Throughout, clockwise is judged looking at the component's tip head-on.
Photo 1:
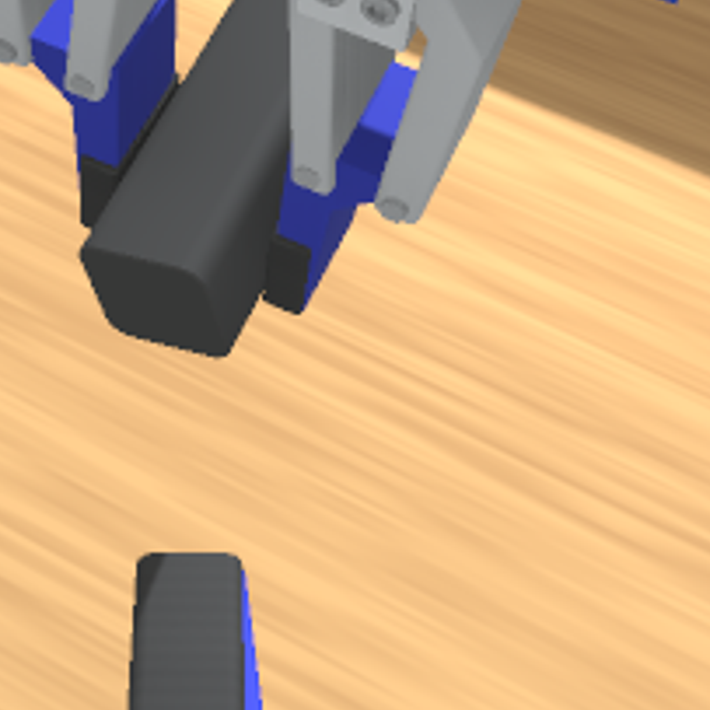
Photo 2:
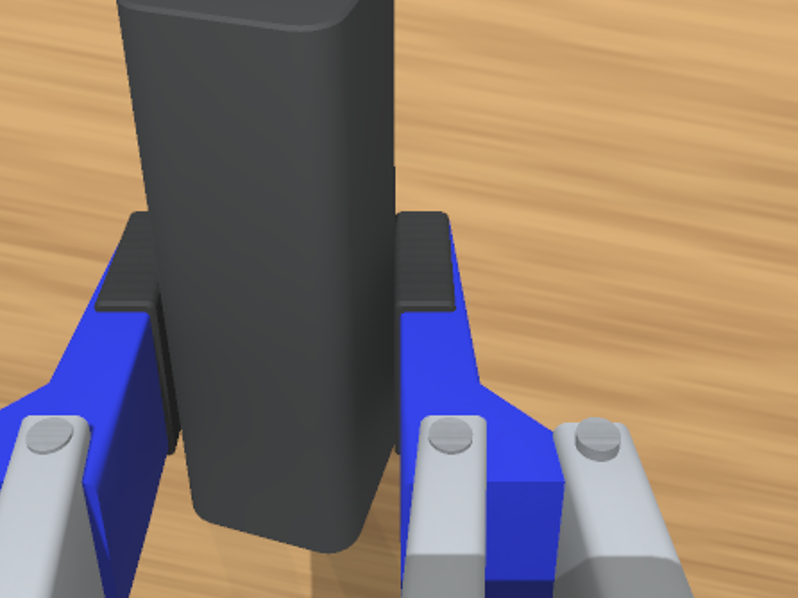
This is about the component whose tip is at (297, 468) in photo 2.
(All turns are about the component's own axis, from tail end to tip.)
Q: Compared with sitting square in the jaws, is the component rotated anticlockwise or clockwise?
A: Anticlockwise

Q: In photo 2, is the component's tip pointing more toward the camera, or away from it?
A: Away

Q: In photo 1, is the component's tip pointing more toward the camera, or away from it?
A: Toward
